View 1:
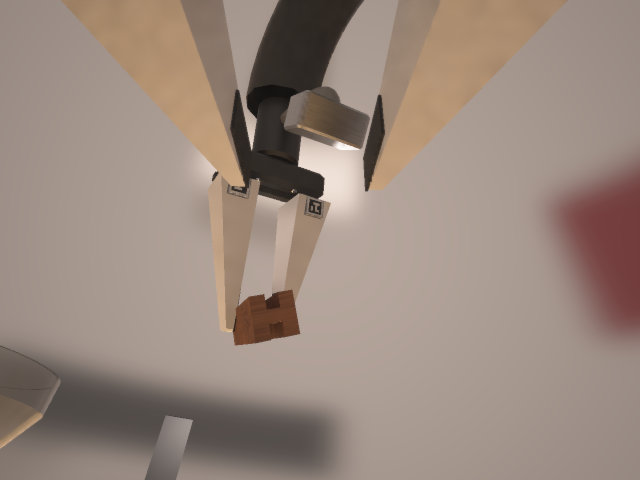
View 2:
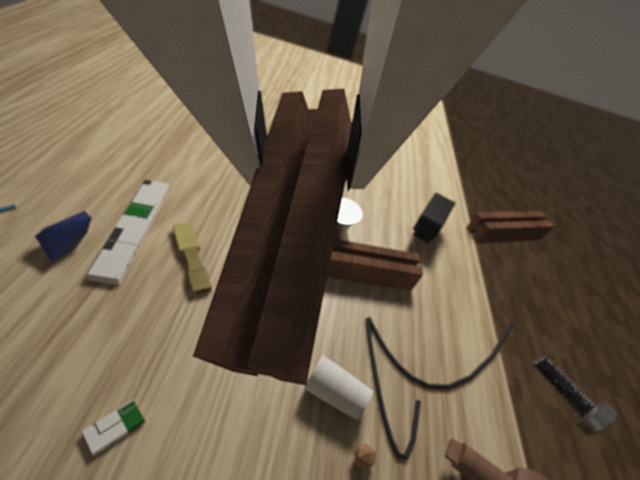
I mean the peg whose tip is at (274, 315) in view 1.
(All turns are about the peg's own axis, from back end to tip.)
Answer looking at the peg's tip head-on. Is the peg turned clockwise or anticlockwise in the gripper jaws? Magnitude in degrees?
Anticlockwise, 16.0°

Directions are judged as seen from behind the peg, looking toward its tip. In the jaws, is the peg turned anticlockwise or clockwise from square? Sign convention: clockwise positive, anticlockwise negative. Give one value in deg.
16.0

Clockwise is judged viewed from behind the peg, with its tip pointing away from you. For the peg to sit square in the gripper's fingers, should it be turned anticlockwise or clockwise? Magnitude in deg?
Anticlockwise, 16.0°

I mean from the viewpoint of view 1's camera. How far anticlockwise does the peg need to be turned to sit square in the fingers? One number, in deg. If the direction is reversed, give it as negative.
-16.0

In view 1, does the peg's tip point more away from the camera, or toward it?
Toward
